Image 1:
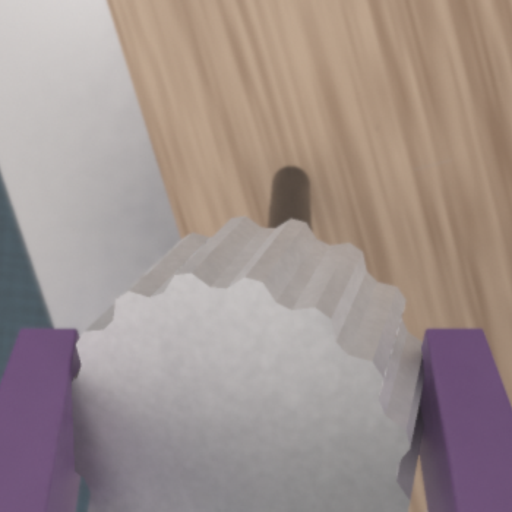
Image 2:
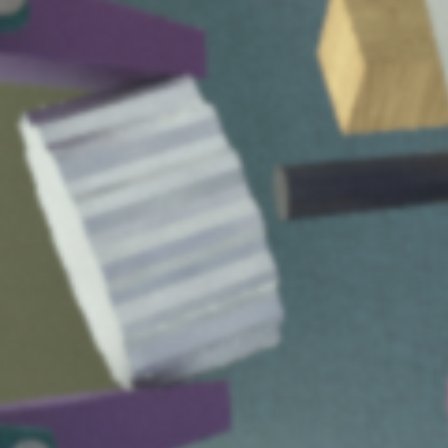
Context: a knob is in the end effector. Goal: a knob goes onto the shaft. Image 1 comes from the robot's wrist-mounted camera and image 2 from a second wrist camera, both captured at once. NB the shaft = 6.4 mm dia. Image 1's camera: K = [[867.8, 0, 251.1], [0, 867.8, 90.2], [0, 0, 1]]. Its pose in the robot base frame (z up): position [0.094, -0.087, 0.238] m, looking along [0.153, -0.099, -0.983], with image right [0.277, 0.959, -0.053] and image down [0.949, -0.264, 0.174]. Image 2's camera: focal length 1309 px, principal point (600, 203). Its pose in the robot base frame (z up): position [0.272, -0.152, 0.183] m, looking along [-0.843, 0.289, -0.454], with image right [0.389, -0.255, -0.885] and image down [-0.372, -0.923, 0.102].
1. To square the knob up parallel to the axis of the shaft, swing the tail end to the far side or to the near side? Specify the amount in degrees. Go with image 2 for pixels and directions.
1.2° to the far side
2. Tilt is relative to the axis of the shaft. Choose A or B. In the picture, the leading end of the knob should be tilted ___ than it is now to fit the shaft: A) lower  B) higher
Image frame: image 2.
A
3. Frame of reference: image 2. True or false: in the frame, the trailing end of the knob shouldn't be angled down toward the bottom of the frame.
True
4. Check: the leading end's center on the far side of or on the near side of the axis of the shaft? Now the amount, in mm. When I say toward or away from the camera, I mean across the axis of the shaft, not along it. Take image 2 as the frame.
2.5 mm to the near side
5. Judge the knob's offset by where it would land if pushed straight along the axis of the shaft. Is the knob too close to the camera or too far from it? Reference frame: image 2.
Too close
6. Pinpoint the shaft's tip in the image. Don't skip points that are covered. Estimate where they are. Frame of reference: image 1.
(286, 312)
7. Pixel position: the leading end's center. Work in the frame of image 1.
(272, 364)
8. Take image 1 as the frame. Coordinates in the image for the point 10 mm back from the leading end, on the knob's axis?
(244, 414)
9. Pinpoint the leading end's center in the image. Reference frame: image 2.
(222, 209)
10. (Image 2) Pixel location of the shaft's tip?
(280, 193)
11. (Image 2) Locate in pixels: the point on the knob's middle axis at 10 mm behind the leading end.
(131, 240)
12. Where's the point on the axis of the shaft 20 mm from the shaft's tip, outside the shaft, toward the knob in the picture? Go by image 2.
(93, 211)
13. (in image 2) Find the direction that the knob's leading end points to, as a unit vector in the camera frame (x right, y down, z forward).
[0.83, -0.33, 0.45]
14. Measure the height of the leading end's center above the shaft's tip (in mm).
7.1
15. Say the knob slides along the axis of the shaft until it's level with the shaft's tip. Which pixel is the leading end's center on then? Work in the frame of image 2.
(287, 202)
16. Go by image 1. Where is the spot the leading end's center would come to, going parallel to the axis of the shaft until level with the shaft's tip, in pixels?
(274, 333)
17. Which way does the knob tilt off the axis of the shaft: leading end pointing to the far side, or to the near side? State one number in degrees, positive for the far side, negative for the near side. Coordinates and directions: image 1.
-0.6
